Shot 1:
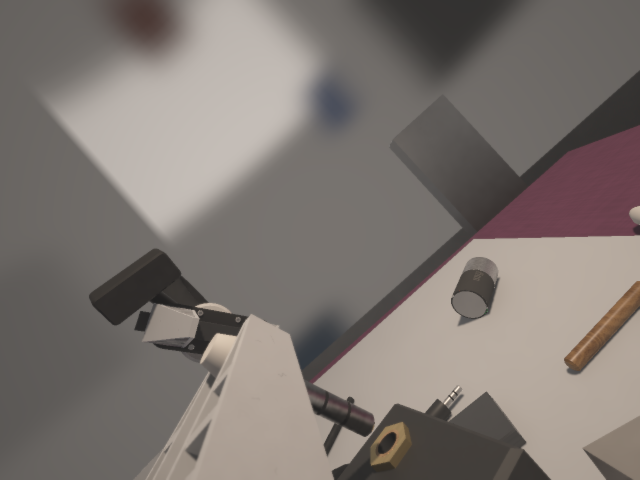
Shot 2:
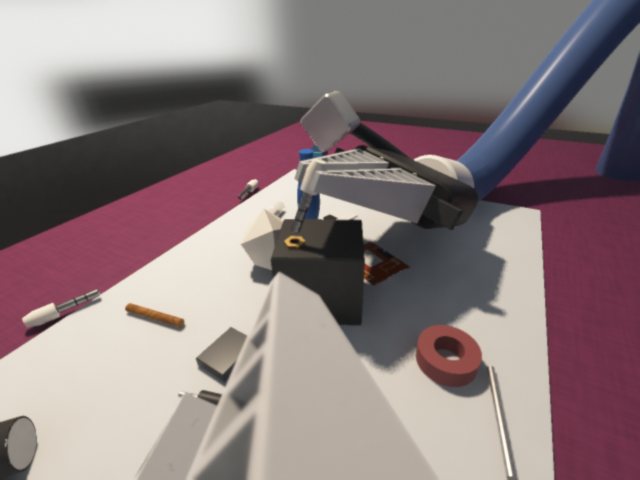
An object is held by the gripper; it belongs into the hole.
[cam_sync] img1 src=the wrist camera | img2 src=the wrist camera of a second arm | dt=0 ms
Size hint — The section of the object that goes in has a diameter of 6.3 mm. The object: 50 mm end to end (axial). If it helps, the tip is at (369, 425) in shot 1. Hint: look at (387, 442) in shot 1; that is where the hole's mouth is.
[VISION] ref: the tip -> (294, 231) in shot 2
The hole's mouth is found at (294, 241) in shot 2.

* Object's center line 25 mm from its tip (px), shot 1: (295, 389)
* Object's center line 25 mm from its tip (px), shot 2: (306, 198)
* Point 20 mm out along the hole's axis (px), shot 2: (292, 215)
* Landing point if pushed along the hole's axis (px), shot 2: (295, 240)
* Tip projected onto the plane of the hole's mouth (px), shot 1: (386, 445)

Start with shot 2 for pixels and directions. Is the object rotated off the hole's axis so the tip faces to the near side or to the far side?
Near side

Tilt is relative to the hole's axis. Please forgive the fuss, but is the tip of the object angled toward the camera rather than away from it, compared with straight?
Yes

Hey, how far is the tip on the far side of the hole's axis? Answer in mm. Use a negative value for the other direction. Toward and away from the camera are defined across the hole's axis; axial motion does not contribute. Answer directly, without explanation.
+0.4

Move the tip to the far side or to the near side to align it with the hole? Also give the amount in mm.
0.4 mm to the near side

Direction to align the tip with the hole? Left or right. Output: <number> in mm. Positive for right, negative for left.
-0.6

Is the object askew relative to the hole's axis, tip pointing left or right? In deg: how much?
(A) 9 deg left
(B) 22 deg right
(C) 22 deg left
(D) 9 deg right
C

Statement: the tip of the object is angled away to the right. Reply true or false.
false
